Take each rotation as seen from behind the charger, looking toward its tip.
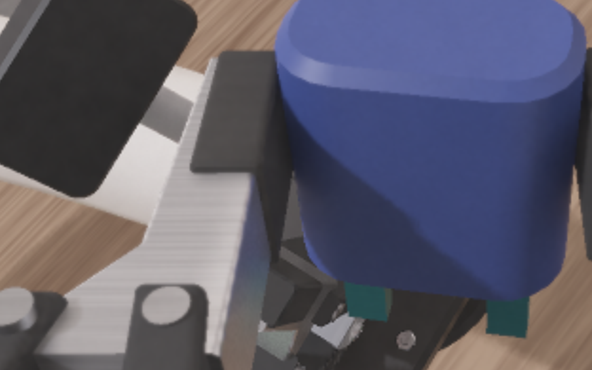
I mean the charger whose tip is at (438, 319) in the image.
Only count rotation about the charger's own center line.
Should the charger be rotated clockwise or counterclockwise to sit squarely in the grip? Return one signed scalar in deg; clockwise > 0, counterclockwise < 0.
-9
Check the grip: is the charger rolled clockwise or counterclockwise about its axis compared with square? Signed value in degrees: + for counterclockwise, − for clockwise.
-9
